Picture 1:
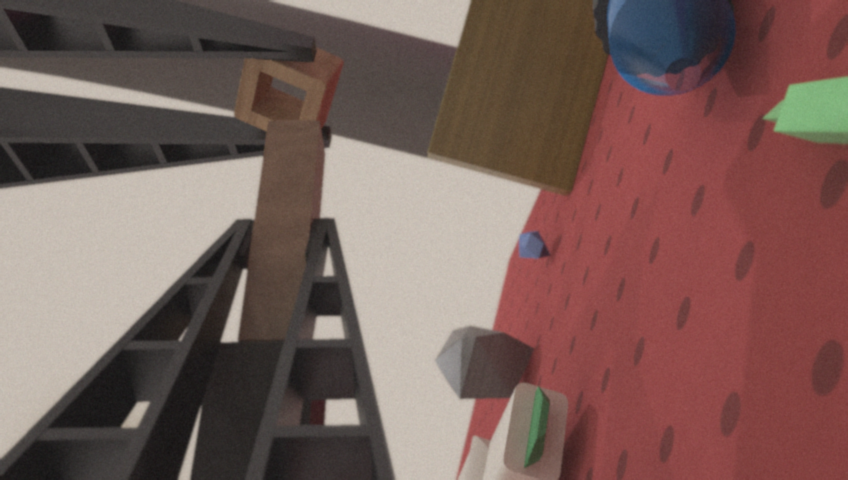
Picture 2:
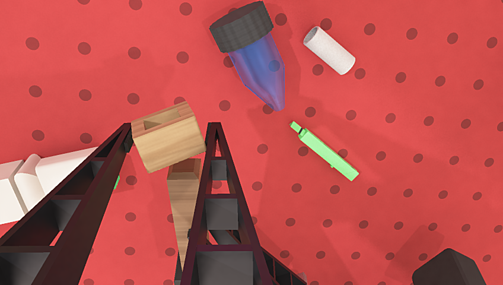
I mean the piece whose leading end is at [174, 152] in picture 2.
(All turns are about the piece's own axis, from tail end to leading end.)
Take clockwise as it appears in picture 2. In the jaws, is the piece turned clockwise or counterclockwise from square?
Counterclockwise
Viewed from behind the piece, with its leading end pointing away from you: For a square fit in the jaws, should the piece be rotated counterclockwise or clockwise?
Clockwise
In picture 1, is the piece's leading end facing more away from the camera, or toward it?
Toward
